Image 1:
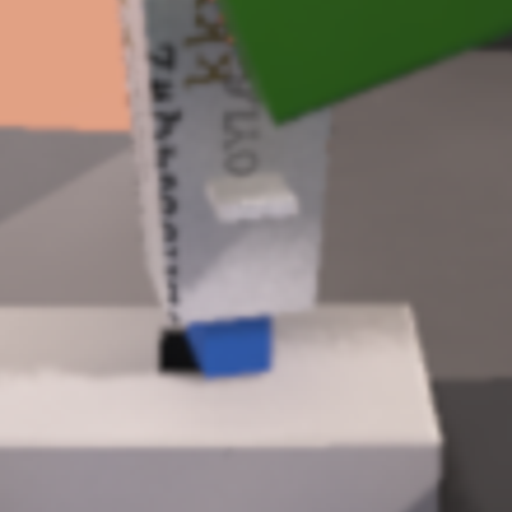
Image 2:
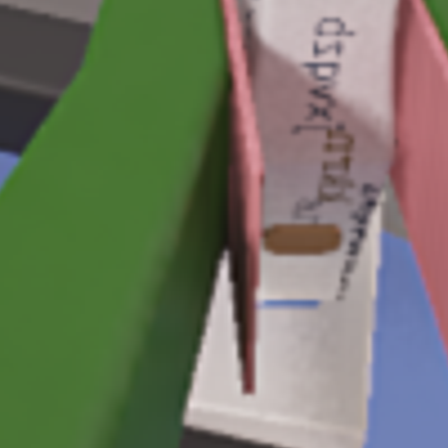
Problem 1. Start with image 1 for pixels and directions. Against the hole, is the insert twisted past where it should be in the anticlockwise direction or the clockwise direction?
anticlockwise

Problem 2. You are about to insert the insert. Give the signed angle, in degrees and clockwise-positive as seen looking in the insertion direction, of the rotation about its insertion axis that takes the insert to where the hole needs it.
+11°

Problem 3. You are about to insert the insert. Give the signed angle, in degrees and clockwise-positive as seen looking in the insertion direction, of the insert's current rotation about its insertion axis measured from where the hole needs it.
-11°

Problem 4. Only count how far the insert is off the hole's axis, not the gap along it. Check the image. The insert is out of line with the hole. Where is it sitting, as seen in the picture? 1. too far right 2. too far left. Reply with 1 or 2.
1

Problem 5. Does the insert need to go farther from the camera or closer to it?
Farther from the camera, by 1.7 mm.
